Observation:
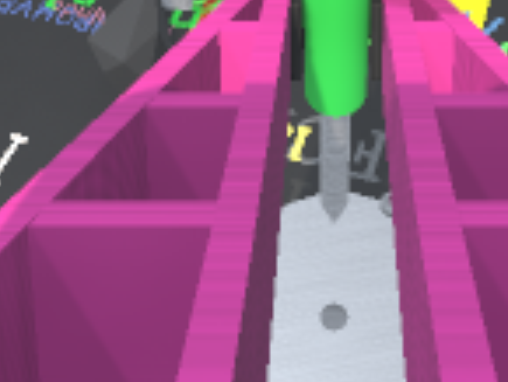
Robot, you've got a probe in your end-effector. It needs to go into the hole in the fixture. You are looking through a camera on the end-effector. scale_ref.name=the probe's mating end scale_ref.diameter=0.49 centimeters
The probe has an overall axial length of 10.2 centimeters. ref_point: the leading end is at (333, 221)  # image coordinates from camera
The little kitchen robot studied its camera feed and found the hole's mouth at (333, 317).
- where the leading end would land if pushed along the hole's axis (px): (334, 304)
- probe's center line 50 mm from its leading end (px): (336, 51)
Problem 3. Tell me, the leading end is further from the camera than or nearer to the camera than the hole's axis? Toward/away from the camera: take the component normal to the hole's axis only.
further
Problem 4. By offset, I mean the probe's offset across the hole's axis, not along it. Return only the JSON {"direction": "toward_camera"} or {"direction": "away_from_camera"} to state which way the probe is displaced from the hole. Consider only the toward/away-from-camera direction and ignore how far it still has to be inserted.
{"direction": "away_from_camera"}
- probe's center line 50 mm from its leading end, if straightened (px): (333, 26)
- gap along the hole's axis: 27.9 mm
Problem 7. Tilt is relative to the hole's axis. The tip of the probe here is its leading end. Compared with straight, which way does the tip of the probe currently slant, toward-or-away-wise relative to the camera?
Away from the camera
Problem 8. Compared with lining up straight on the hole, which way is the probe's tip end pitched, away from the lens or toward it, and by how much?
Away from the lens, 6°
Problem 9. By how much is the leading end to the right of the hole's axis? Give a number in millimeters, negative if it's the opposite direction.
+0.1
